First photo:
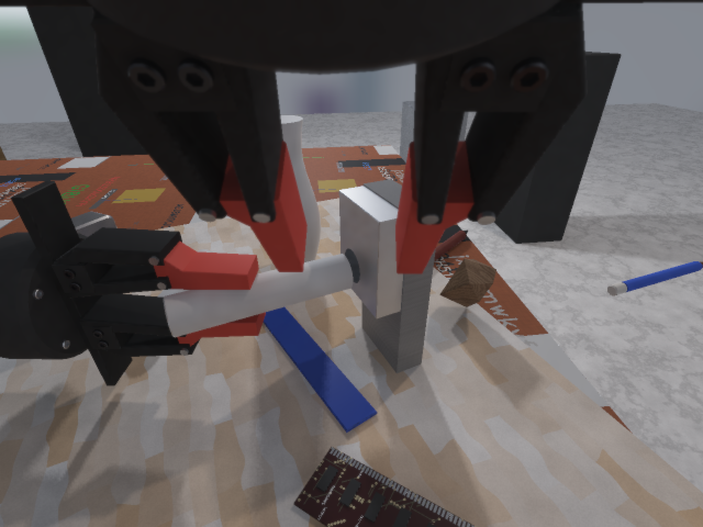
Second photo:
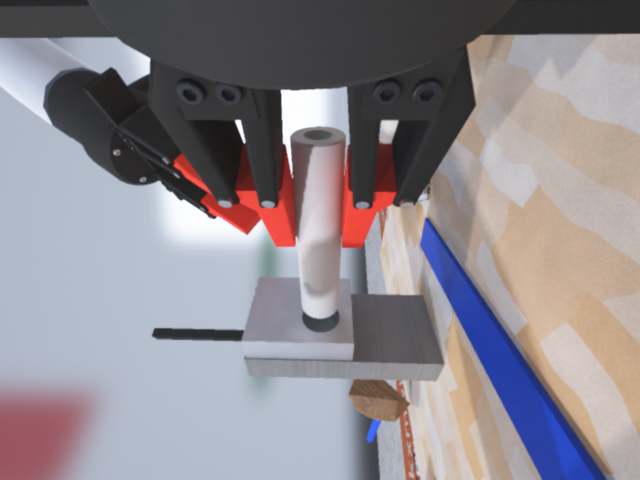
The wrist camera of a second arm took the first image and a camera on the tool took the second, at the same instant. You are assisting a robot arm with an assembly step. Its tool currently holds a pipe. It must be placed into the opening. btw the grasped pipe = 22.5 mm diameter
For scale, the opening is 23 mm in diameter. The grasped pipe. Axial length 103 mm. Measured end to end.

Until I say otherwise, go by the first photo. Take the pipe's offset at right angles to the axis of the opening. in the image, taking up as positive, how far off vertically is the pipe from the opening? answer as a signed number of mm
-2 mm
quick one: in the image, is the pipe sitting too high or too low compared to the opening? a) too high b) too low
b
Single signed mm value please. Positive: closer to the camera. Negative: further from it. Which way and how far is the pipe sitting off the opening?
4
